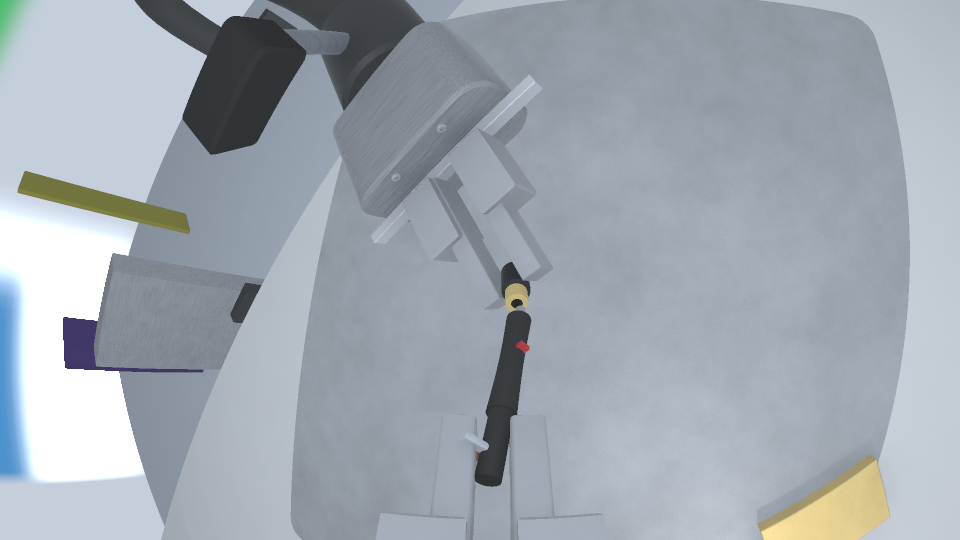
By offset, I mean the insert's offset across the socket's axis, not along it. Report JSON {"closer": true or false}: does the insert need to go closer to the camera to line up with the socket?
{"closer": true}

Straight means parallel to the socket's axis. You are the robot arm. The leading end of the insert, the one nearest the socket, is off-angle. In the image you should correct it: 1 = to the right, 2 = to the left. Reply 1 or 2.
2

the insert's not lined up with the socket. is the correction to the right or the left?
to the left

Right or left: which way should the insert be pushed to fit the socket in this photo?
It should be pushed to the left.
